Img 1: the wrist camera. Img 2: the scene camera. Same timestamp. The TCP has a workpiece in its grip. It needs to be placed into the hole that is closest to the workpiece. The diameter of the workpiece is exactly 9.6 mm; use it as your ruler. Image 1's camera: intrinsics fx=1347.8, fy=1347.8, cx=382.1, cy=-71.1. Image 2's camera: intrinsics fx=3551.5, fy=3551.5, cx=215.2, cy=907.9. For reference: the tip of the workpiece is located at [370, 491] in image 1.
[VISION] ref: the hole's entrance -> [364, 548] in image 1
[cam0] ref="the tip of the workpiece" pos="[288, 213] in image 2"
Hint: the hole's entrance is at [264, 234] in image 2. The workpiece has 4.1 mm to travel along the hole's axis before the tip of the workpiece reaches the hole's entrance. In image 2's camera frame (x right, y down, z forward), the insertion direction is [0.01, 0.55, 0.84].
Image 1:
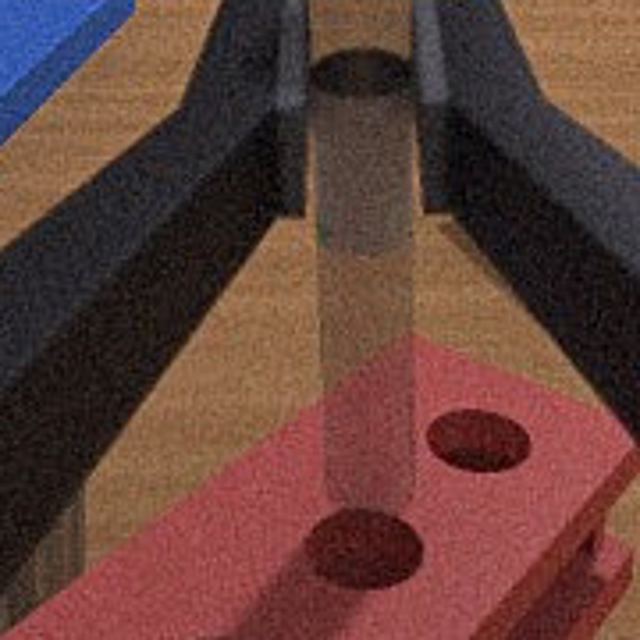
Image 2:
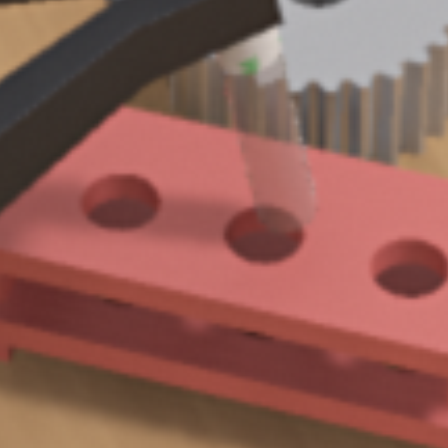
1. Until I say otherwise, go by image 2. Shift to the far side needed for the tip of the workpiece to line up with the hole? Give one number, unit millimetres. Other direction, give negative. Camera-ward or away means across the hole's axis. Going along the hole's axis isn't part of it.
-1
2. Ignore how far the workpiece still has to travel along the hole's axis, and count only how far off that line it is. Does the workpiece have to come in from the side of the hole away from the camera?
Yes
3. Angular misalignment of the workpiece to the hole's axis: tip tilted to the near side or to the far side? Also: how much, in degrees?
near side, 1°
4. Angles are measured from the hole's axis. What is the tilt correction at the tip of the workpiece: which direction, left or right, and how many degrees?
Left, 10°
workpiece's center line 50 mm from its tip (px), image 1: [361, 85]
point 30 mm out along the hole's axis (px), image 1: [378, 290]
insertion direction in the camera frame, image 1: [-0.05, 0.97, 0.24]
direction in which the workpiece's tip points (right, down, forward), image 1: [0.01, 0.92, 0.39]
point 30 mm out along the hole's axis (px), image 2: [264, 94]
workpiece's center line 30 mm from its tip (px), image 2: [253, 71]
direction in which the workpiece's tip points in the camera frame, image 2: [0.19, 0.55, 0.81]
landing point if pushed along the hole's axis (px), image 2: [288, 231]
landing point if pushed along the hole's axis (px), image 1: [368, 524]
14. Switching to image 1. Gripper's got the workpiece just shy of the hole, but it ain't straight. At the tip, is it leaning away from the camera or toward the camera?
Away
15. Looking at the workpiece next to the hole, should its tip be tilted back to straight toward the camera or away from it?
Its tip should be tilted back toward the camera.
